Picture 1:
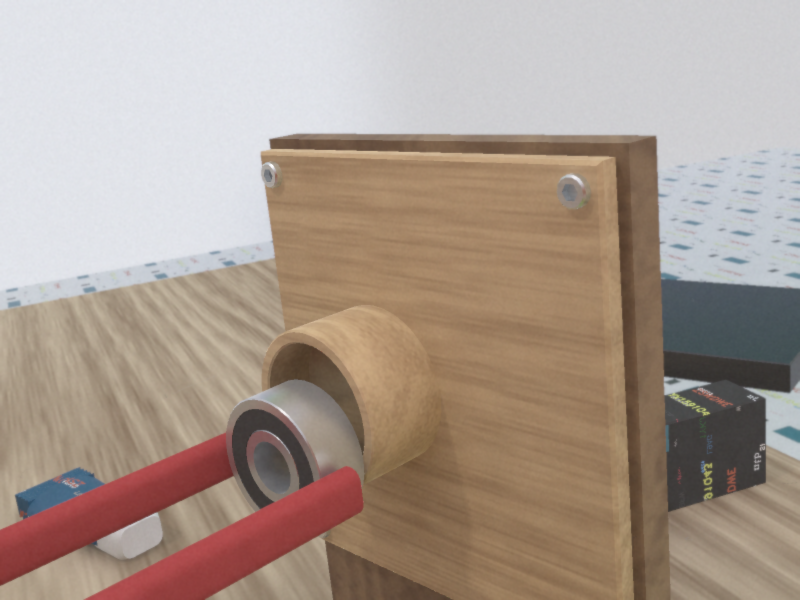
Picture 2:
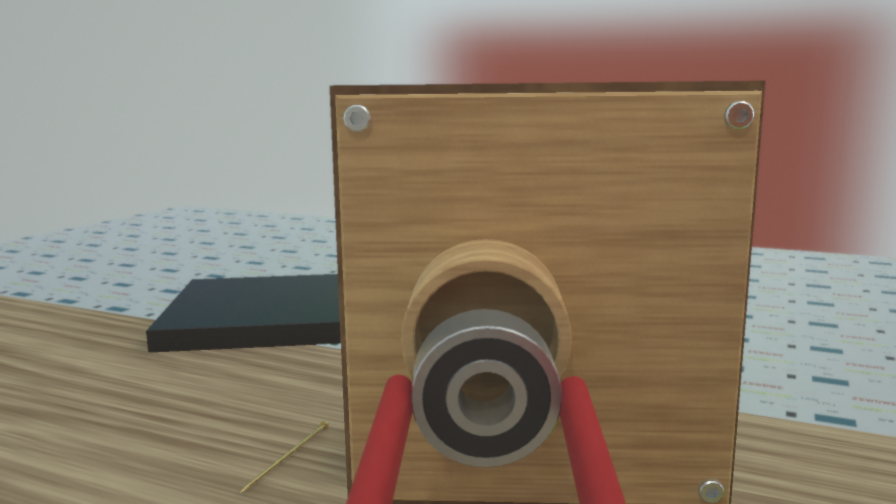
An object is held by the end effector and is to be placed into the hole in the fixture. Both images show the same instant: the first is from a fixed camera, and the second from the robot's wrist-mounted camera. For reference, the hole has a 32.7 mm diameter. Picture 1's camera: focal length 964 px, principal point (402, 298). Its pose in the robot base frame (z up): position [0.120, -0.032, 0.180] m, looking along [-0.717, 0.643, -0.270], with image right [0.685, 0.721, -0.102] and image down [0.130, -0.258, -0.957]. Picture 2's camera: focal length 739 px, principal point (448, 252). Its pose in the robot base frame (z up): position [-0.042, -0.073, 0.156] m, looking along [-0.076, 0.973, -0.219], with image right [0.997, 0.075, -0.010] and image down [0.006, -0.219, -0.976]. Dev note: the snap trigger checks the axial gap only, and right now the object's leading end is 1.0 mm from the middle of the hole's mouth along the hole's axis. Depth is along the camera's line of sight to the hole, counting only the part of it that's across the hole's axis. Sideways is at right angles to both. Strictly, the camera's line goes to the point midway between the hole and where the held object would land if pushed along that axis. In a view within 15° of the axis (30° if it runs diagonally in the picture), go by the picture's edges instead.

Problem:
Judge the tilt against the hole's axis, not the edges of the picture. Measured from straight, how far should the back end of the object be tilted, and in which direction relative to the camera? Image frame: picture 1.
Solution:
3°, away from the camera
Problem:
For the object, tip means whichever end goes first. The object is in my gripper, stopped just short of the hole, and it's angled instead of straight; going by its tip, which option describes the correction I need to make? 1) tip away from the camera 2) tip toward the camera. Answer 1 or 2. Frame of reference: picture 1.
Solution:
2
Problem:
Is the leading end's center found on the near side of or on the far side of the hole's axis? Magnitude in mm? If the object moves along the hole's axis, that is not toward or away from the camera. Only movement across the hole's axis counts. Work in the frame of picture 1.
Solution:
Far side, 4.1 mm
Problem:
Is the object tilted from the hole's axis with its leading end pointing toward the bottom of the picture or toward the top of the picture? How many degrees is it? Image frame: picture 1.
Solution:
Up, 1 degree
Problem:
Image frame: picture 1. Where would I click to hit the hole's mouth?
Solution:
(313, 413)
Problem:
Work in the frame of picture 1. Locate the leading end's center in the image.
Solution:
(313, 446)
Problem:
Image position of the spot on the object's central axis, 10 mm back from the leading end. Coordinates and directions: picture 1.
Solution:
(280, 463)
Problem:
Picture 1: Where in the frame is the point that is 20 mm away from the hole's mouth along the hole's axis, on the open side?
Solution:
(241, 445)
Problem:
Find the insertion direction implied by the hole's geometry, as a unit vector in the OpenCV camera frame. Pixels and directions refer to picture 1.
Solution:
[0.70, -0.26, 0.66]
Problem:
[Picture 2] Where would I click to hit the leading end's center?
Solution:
(483, 376)
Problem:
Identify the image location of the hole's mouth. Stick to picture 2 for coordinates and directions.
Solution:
(486, 341)
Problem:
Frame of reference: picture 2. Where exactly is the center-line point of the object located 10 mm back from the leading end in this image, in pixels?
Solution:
(486, 394)
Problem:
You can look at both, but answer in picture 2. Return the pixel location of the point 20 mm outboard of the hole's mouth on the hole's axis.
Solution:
(486, 375)
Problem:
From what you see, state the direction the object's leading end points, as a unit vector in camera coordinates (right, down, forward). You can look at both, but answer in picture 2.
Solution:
[0.00, -0.22, 0.98]
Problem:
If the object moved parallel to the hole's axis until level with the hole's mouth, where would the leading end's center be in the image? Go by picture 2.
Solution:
(483, 374)
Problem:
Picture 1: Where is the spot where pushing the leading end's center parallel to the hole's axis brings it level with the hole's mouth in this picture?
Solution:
(316, 445)
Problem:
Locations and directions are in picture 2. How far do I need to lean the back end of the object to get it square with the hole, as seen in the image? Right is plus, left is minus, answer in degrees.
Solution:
-3°
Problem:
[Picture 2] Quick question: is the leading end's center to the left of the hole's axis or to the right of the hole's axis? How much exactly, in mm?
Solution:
Left, 0.5 mm
